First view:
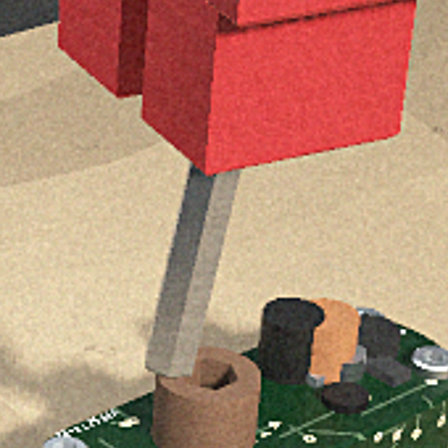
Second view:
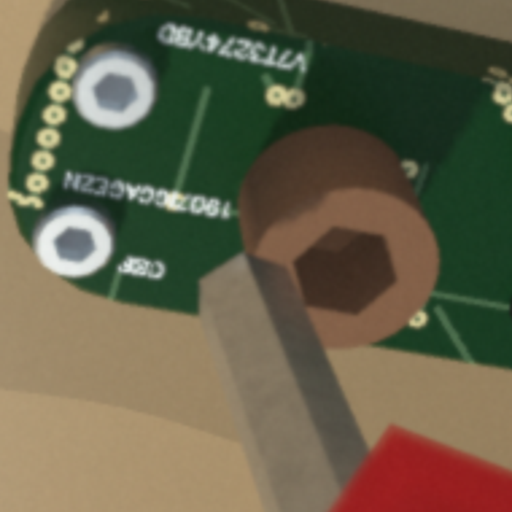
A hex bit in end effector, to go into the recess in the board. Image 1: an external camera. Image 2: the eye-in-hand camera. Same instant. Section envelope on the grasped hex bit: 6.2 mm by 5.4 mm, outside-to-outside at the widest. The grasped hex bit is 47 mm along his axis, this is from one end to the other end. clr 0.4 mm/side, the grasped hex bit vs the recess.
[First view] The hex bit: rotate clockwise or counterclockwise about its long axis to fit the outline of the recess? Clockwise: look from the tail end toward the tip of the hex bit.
counterclockwise
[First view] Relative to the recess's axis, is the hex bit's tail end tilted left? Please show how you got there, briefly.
Tip at (167, 367)
20 mm back along its center line: (205, 205)
If it were straight, that would be at (179, 209)
The difference has a component of 25.2 px right
At about 9.26 px/mm, that's 25.2 / 9.26 = 2.7 mm
Its tail end leans asin(2.7 / 20) = 8° that way, so its tip points left
So: no
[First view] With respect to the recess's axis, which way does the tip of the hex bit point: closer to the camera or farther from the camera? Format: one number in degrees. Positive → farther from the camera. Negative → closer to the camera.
-5
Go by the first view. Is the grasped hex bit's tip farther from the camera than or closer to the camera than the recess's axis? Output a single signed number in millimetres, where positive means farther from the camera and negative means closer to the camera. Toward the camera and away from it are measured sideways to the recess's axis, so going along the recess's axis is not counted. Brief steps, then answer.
The first view: tip at (167, 367), recess at (208, 373)
The second view: tip at (242, 290), recess at (345, 271)
Let g be the gap along the axis, d the offset away from the first view's camera, and s the offset to the right in the first view
s ≈ -4.7 mm
In the first view it looks 0.3 mm out along the axis: 0.85 g + 0.52 d = 0.3
In the second view it looks -6.3 mm across the axis (right is positive): 0.98 d + 0.22 s = -6.3
Solving: g = 3.6 mm, d = -5.4 mm
So: -5.4
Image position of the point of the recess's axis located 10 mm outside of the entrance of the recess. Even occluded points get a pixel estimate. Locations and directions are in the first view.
(215, 297)
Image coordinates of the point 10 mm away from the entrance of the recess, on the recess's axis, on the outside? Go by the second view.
(375, 369)
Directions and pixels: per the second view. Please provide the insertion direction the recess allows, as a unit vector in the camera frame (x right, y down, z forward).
[-0.10, -0.40, 0.91]
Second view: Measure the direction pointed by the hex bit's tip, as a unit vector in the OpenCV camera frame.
[-0.24, -0.46, 0.85]
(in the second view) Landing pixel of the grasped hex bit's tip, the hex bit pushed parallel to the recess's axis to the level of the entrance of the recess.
(236, 256)
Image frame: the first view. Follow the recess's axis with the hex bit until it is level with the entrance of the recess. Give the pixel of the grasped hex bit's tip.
(165, 395)
